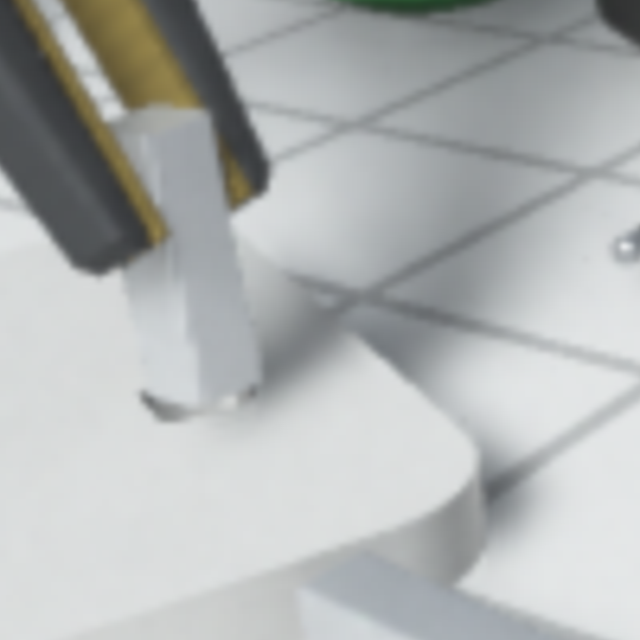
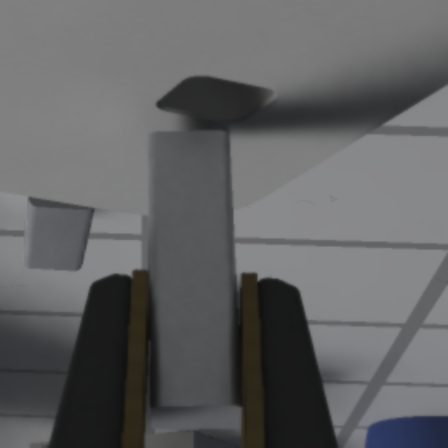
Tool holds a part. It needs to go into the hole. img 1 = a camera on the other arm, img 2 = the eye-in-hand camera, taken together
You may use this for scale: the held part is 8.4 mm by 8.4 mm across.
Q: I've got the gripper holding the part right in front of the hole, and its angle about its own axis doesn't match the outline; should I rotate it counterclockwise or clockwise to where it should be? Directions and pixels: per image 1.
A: Rotate it 25.0° clockwise.
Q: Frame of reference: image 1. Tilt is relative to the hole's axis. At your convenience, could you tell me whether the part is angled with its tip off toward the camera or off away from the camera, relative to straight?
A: Toward
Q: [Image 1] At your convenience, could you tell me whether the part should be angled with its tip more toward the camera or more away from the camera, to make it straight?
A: Away
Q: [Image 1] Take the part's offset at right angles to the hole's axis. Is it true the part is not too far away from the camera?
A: Yes
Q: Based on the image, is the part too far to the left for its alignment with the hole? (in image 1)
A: No
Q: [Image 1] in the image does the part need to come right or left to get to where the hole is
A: left
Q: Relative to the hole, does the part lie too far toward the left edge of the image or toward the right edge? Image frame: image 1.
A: It lies too far toward the right edge.
